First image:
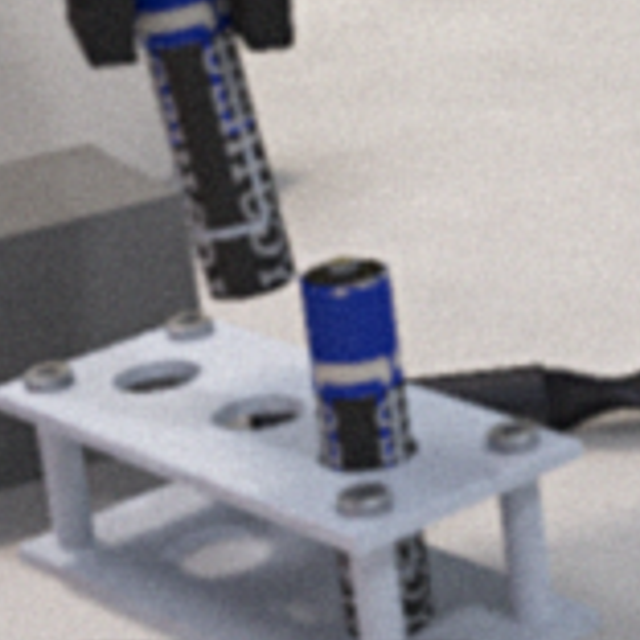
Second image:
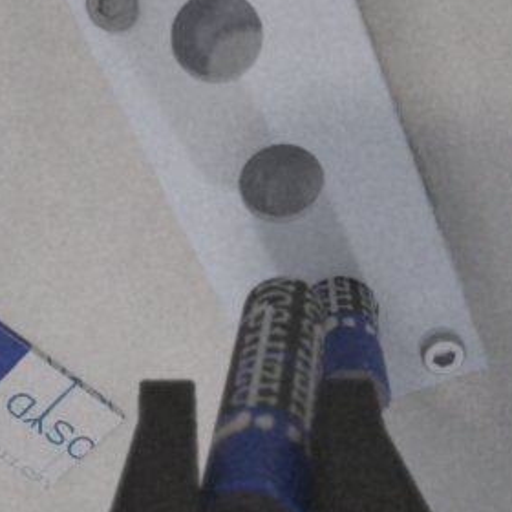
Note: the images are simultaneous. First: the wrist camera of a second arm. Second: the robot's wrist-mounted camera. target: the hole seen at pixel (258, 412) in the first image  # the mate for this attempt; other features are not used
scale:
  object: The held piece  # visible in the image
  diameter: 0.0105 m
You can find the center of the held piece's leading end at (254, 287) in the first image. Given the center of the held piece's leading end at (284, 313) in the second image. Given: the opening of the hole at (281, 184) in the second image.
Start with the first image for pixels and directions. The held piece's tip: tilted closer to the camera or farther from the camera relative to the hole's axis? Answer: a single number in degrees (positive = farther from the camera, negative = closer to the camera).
-2

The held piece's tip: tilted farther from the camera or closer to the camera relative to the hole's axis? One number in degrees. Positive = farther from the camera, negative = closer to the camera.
-2

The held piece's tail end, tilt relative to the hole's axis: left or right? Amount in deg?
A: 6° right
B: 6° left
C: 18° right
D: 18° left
B

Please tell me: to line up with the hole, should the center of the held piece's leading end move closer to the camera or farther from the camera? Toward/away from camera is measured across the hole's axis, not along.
farther

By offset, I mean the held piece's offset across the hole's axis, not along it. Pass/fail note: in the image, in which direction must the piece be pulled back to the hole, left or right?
Left

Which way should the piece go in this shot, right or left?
It should go left.
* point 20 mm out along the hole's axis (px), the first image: (235, 256)
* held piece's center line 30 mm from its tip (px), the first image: (188, 40)
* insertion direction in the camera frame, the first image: [0.09, 0.95, 0.31]
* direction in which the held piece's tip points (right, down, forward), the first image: [0.21, 0.94, 0.28]
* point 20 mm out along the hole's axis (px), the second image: (285, 253)
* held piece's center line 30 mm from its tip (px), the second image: (262, 446)
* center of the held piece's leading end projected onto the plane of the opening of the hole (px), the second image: (281, 244)
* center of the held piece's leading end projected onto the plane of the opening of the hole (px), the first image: (275, 437)
